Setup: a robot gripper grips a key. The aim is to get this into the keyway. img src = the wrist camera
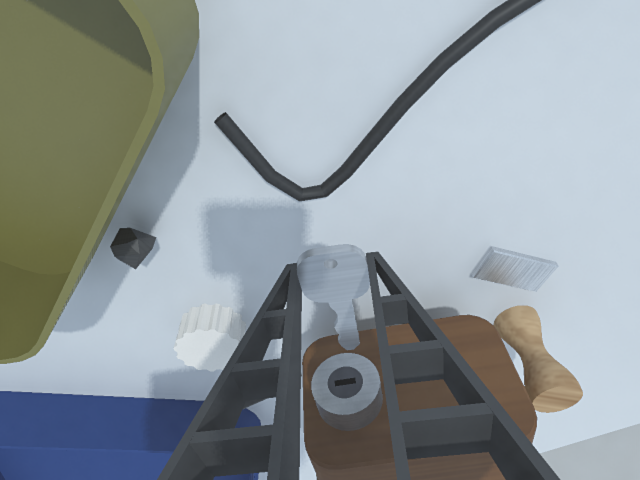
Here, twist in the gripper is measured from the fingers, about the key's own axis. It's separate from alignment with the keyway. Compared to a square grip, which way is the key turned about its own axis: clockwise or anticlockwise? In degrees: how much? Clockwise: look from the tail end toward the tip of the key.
0°
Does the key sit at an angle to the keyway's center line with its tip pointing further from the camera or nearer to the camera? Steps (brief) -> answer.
If it were straight, the key would be seen about 37° from end-on
It's seen about 35° from end-on
Its tail end leans 37 - 35 = 2° nearer to the camera, so its tip points further from the camera
So: further
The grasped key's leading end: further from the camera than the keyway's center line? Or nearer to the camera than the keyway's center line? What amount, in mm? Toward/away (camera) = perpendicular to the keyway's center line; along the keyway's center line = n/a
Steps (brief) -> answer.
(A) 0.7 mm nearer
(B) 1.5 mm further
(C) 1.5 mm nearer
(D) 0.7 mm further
Tip at x=350, y=347, keyway at x=345, y=381
Gap along the axis ≈ 17.9 mm
Pushed straight in, it lands at x=356, y=375
Its miss has a component of 3.5 px further from the camera
Scale that way ≈ 2.29 px/mm
Offset = 3.5 / 2.29 = 1.5 mm
So: B
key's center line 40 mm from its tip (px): x=332, y=270
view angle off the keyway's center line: 33°
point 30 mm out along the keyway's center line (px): x=332, y=332
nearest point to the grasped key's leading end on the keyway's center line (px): x=338, y=353
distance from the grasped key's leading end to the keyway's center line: 4.9 mm
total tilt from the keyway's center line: 2°
